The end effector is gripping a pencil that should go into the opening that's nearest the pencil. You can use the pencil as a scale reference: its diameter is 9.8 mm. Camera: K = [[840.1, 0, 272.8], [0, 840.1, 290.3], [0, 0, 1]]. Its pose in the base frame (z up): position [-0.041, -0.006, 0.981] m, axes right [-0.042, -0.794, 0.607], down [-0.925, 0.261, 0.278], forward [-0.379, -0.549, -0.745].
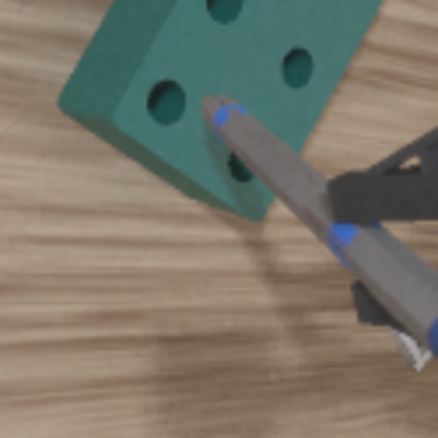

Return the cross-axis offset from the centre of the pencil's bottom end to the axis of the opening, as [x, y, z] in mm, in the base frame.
[-2.7, 2.5, 0.0]

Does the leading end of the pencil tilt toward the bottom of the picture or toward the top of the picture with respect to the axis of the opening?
up

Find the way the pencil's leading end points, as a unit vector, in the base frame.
[0.11, -0.30, -0.95]

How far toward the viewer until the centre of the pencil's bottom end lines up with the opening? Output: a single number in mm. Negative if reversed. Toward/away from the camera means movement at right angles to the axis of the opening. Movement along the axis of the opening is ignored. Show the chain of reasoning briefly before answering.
Leading end at (204, 98), opening at (166, 102)
Gap along the axis ≈ 16.5 mm
Pushed straight in, it lands at (173, 92)
Its miss has a component of 4.8 px away from the viewer
Scale that way ≈ 2.96 px/mm
Offset = 4.8 / 2.96 = 1.6 mm
Final answer: 1.6

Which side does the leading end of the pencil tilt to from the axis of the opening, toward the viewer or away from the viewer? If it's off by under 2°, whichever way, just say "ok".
away

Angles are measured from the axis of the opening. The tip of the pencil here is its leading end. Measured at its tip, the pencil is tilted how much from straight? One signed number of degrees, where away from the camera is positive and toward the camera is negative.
+15°

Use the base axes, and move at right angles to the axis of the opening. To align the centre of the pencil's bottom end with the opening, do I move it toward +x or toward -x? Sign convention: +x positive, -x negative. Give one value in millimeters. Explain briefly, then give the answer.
Move toward the bottom of the picture ≈ 3.3 mm, along [-0.95, 0.30, 0.00]
Move away from the viewer ≈ -1.6 mm, along [-0.30, -0.95, 0.00]
x: 3.3 × -0.95 + -1.6 × -0.3 = -2.7 mm
Final answer: -2.7

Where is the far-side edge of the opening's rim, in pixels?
(185, 106)

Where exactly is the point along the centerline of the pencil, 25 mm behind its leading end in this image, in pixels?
(231, 123)

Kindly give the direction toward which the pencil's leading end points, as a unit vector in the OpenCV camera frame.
[-0.34, -0.44, 0.83]

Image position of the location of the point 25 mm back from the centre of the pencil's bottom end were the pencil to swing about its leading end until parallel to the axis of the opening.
(257, 108)

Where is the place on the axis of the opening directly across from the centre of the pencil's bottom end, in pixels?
(197, 109)
